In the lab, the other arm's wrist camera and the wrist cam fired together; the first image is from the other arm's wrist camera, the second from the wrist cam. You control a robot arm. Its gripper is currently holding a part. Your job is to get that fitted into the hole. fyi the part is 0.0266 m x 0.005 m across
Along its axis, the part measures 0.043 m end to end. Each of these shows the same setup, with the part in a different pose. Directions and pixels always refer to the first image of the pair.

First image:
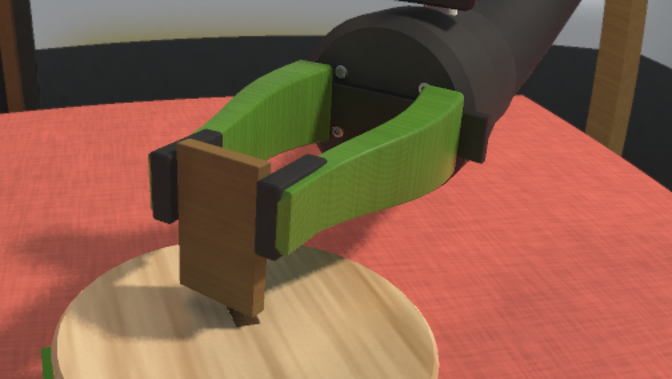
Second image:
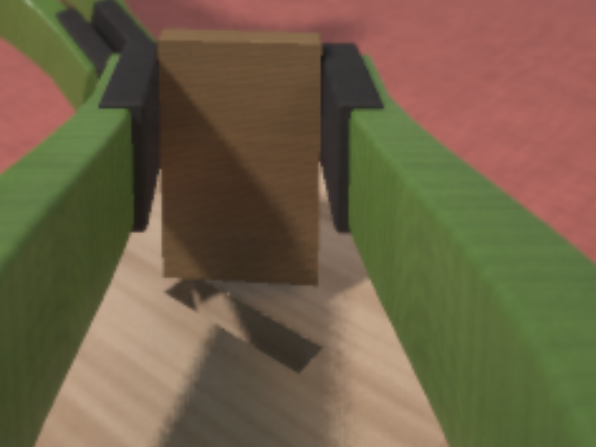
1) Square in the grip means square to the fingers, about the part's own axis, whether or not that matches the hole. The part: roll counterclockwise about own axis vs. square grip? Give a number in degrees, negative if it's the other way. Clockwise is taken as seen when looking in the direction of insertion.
-4
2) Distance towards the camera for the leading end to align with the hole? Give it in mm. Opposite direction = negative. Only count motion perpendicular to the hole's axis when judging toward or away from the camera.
-5.3
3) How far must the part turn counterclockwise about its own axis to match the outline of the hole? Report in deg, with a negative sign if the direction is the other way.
-35
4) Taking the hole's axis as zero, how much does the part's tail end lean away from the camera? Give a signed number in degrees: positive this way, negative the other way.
1
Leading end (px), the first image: (220, 297)
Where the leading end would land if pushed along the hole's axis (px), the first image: (220, 307)

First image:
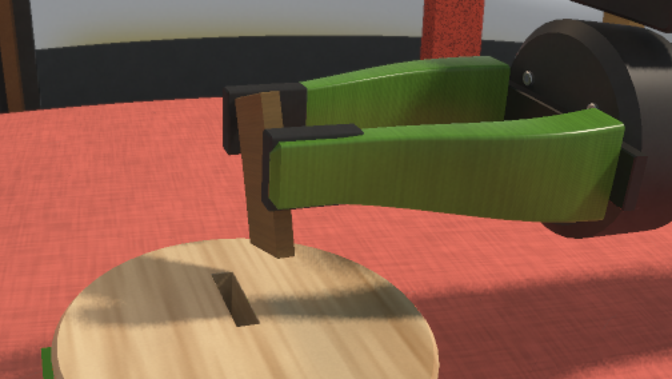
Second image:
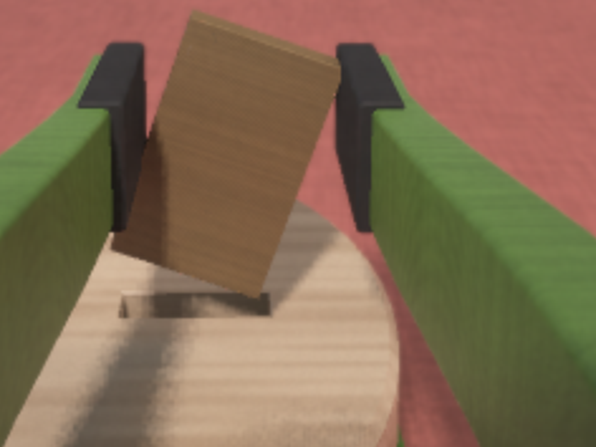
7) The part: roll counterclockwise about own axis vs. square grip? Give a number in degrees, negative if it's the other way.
0
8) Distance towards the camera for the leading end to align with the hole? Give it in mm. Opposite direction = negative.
2.0
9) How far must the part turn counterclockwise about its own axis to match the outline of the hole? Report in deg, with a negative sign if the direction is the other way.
1
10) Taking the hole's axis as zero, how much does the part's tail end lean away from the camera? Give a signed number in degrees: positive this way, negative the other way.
18
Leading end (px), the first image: (271, 249)
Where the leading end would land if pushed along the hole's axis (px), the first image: (268, 295)

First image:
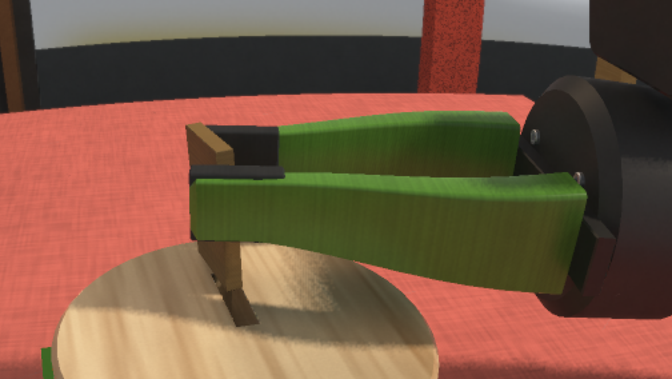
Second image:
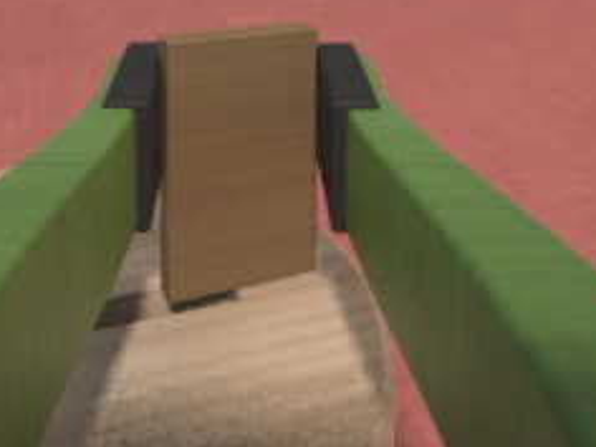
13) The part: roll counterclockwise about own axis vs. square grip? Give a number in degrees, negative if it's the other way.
22
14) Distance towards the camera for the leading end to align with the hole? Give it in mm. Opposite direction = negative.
14.5
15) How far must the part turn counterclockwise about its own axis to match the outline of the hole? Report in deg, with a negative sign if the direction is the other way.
-5
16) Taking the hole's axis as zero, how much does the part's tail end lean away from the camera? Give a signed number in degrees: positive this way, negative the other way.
0
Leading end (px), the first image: (219, 269)
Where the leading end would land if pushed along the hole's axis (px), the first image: (219, 271)

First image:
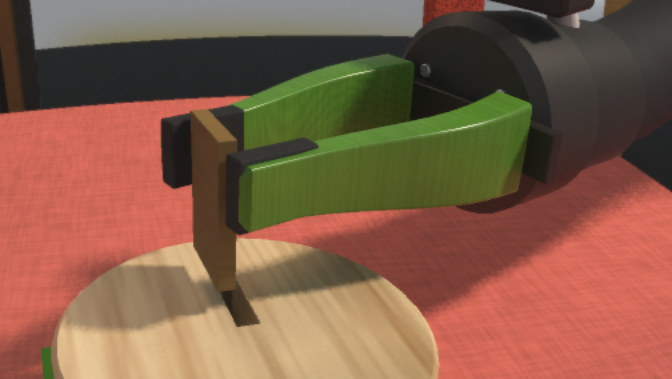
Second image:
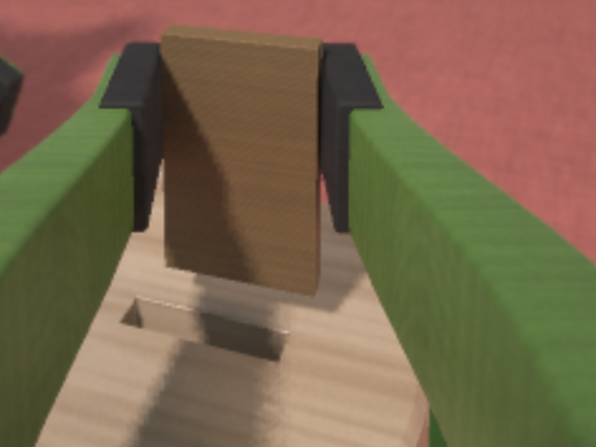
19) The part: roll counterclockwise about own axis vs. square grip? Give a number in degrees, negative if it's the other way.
-16
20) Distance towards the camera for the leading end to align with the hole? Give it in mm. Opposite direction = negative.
3.7
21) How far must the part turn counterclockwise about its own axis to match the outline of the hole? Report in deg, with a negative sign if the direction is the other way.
-1
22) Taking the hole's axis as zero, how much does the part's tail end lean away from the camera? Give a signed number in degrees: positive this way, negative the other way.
0
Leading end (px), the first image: (213, 267)
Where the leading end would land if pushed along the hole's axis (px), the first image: (213, 290)

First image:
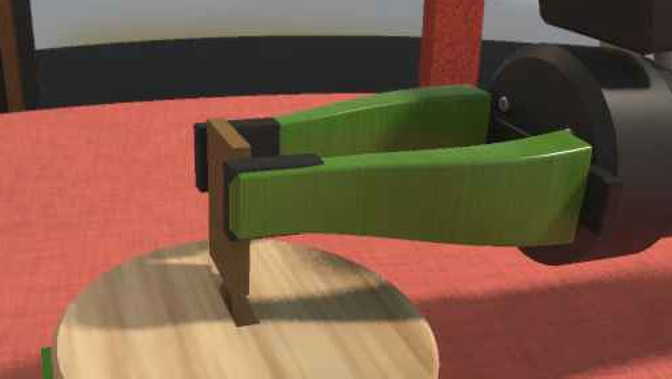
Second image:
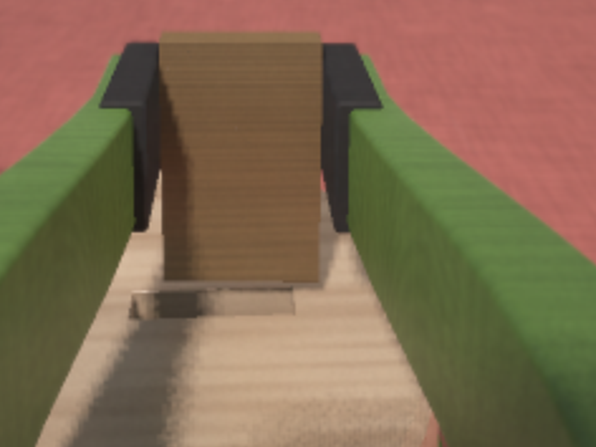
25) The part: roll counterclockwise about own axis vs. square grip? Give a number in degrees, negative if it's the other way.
0
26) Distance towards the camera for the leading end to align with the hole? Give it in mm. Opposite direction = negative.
4.9
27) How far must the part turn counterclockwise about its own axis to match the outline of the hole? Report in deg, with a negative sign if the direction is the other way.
1
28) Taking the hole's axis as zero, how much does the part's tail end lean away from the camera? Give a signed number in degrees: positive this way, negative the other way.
2
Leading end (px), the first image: (228, 273)
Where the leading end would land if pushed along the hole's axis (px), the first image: (227, 288)
